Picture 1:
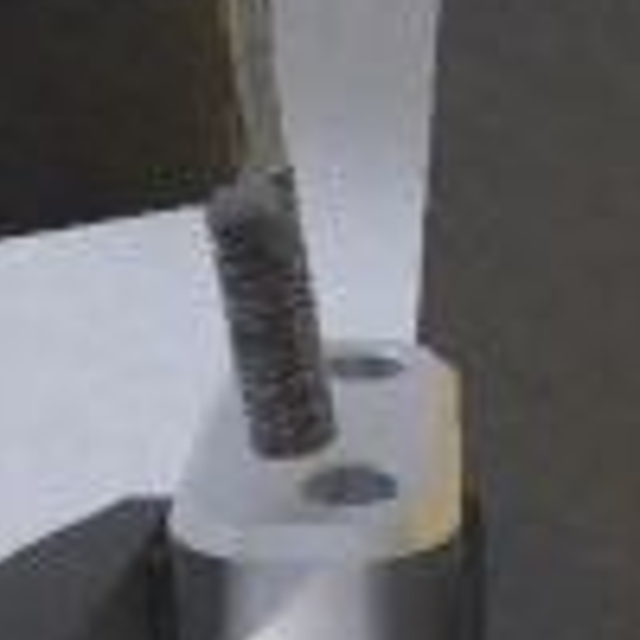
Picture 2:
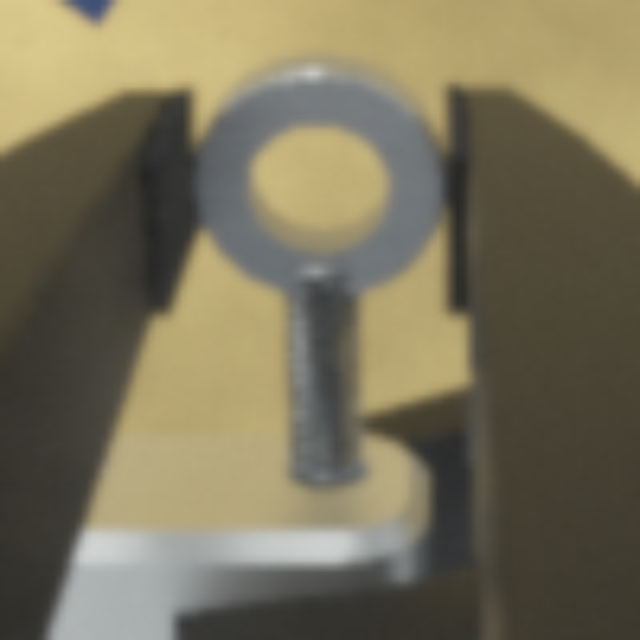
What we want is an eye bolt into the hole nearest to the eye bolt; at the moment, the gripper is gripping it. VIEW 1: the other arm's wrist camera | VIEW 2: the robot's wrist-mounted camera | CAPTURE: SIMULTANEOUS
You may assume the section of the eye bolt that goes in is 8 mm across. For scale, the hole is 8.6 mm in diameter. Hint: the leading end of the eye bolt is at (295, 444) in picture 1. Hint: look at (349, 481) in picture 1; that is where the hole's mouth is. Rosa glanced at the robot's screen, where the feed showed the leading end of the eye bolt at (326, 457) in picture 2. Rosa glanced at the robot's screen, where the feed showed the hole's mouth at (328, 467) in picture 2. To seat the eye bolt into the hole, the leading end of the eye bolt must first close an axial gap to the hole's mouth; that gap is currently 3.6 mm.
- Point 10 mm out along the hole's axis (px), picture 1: (345, 372)
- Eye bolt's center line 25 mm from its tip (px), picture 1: (241, 154)
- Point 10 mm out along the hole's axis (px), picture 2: (326, 382)
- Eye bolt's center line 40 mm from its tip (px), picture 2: (318, 107)
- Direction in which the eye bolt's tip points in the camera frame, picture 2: [-0.01, 0.91, 0.41]
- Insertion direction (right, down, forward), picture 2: [0.00, 0.96, 0.29]
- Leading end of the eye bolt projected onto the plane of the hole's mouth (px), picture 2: (326, 487)
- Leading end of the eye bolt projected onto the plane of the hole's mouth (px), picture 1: (297, 481)

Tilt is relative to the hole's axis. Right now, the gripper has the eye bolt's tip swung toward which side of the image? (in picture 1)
Right

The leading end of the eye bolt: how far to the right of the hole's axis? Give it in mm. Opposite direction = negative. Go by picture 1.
-4.5
